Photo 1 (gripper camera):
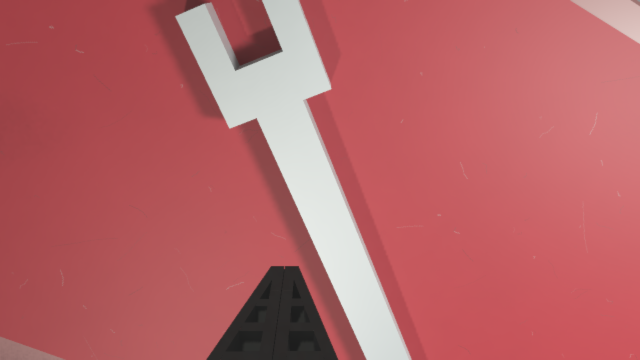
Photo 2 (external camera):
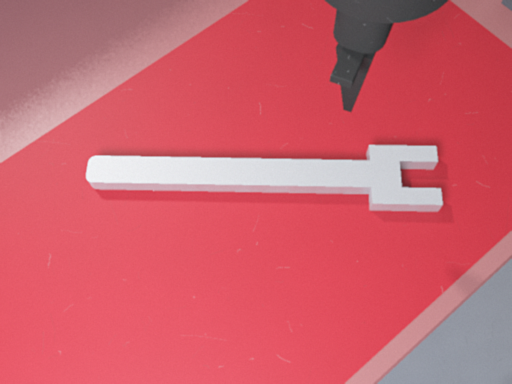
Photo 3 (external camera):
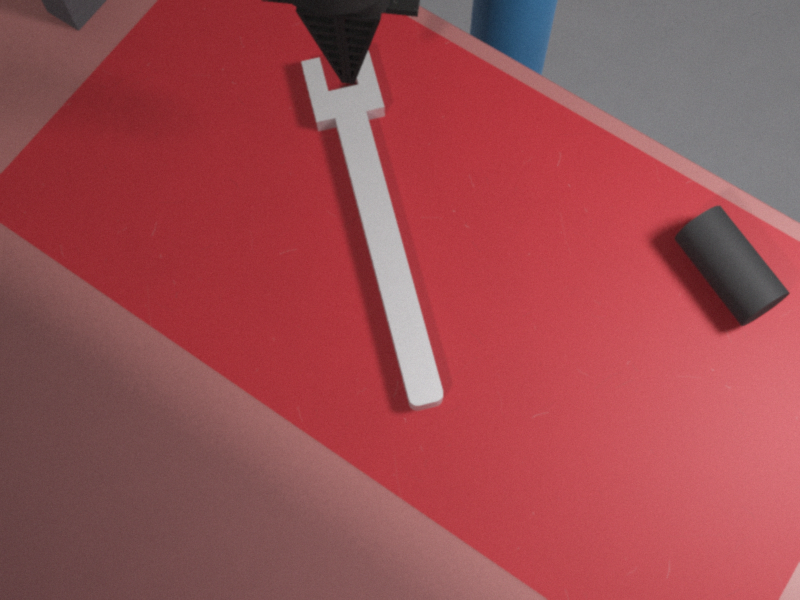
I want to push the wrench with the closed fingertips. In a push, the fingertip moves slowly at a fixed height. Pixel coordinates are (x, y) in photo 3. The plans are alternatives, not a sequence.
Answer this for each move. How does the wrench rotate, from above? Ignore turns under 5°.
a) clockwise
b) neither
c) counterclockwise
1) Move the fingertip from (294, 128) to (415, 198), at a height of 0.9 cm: a
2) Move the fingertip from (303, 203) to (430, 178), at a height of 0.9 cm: a
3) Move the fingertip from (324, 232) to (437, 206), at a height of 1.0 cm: c
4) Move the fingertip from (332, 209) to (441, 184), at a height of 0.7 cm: a
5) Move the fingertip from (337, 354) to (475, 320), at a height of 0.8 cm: c
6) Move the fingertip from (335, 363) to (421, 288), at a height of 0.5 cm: c
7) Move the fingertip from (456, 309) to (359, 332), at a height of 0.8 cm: a
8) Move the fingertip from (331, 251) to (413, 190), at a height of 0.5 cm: c
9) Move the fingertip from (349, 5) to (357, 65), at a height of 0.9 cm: b
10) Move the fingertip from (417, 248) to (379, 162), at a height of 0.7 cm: b
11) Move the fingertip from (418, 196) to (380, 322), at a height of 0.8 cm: a
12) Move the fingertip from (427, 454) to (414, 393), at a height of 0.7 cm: b
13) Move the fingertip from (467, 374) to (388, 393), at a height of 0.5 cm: a
